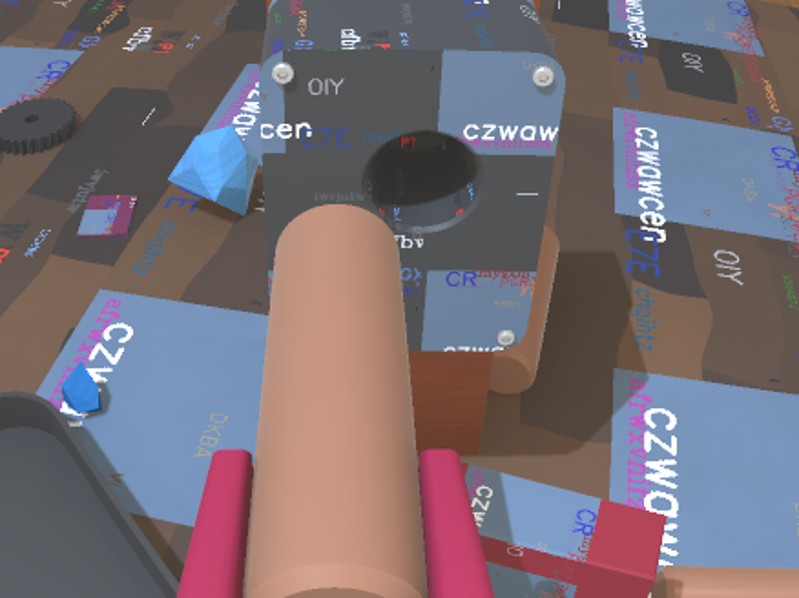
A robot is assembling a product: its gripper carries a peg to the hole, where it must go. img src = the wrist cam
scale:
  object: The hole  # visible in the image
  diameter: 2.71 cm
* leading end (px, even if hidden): (337,252)
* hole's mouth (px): (423,183)
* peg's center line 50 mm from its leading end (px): (336,431)
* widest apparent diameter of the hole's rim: 115 px
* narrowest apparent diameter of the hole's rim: 95 px
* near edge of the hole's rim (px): (421,134)
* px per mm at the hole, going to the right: 4.2
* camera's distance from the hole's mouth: 22.9 cm
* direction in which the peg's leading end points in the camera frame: [0.00, -0.58, 0.81]
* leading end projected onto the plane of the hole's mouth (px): (337,137)
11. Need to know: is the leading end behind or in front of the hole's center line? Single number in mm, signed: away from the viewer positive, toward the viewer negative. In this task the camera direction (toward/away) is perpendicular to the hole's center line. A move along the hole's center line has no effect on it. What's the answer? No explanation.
-14.2
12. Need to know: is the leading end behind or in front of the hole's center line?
in front
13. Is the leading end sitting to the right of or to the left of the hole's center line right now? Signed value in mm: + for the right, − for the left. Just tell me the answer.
-19.2
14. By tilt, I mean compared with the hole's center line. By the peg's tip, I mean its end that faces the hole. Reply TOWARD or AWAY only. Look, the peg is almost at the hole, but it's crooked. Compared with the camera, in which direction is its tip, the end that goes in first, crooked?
AWAY
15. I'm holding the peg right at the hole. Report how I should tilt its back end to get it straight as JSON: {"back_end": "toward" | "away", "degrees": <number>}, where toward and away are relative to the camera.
{"back_end": "away", "degrees": 5}
